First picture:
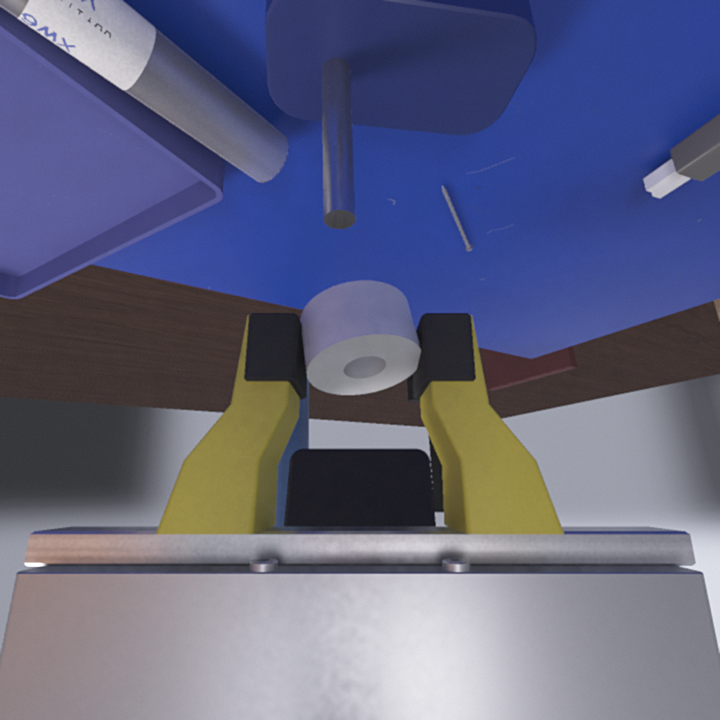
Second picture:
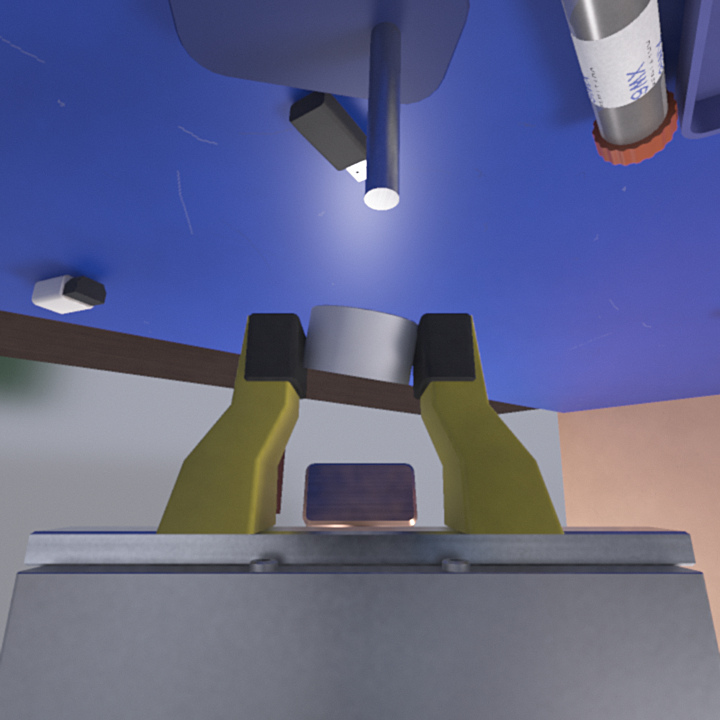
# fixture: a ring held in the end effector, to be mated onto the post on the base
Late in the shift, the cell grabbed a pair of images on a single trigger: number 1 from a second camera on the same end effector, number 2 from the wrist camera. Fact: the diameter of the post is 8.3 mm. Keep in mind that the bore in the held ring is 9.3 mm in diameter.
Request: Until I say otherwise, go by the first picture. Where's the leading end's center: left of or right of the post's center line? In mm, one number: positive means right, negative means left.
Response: 3.0

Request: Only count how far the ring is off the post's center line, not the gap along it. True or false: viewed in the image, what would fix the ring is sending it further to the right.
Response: False
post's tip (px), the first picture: (339, 219)
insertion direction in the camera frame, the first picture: [-0.03, -0.95, 0.30]
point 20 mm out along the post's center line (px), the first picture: (341, 290)

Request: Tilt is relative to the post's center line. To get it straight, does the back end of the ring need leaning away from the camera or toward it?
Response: Away from the camera

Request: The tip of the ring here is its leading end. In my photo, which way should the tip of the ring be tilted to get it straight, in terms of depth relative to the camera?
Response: Toward the camera
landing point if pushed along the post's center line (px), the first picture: (351, 210)
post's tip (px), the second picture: (381, 199)

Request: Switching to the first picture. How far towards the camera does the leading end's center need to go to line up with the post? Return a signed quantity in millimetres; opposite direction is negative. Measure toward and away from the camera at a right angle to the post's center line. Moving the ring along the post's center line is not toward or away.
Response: -3.9

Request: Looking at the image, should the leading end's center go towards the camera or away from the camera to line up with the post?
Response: away
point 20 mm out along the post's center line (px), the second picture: (379, 275)
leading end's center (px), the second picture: (365, 316)
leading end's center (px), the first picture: (354, 316)
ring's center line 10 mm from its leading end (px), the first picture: (362, 352)

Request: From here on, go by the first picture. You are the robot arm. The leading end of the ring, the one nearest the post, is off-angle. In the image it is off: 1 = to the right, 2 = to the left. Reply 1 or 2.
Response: 2
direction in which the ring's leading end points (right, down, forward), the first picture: [-0.16, -0.85, 0.50]
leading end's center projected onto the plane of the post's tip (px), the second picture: (368, 208)
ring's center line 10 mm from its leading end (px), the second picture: (358, 359)

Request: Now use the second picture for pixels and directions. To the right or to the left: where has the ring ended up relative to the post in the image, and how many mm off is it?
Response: To the left, 3.1 mm
